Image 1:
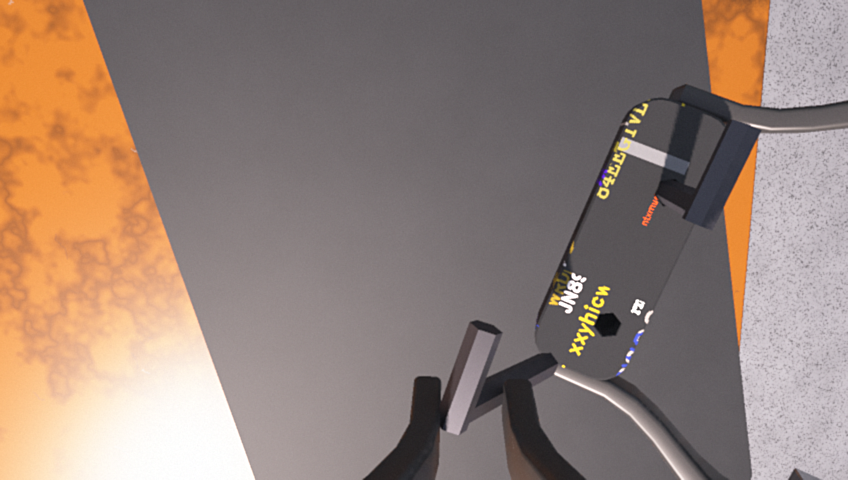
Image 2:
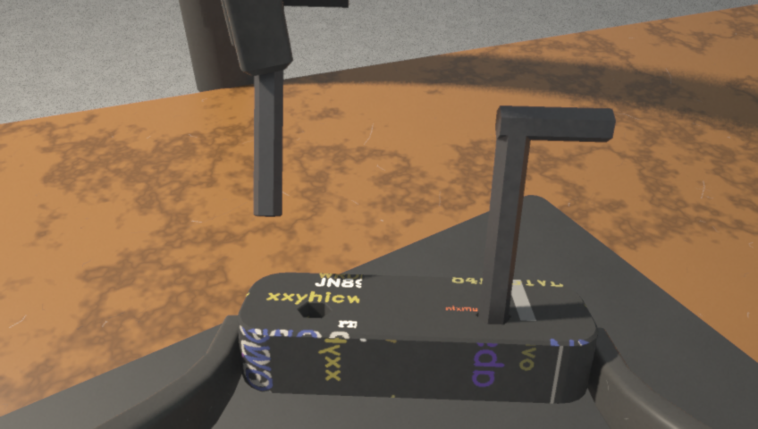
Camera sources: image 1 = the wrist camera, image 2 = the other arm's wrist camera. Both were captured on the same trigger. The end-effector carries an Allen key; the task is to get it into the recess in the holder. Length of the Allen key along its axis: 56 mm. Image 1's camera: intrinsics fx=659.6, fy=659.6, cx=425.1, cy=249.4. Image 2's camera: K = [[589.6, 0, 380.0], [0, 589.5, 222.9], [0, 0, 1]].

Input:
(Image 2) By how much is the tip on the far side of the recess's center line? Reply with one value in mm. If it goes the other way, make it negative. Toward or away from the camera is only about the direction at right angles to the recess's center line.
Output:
+15
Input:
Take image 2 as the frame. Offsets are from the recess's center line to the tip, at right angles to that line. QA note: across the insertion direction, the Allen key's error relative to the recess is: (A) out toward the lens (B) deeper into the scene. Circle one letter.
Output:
B
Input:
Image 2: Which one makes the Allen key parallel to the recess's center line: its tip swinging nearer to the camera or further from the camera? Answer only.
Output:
Further
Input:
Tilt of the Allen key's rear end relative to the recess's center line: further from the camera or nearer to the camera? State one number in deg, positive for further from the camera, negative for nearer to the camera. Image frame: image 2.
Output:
+20
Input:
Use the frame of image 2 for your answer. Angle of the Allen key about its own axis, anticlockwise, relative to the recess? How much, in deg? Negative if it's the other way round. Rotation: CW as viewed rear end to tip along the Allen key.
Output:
+3
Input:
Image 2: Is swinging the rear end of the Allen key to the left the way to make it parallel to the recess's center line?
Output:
Yes
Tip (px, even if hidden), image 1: (547, 363)
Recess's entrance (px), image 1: (607, 324)
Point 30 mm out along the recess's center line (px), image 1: (616, 358)
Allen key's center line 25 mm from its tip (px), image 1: (510, 382)
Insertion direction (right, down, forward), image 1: [0.19, -0.16, 0.97]
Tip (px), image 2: (267, 216)
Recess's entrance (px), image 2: (314, 309)
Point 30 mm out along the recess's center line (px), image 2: (311, 185)
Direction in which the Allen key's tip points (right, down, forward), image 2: [-0.02, 1.00, 0.05]
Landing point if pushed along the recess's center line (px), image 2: (271, 280)
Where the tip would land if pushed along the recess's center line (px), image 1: (547, 344)
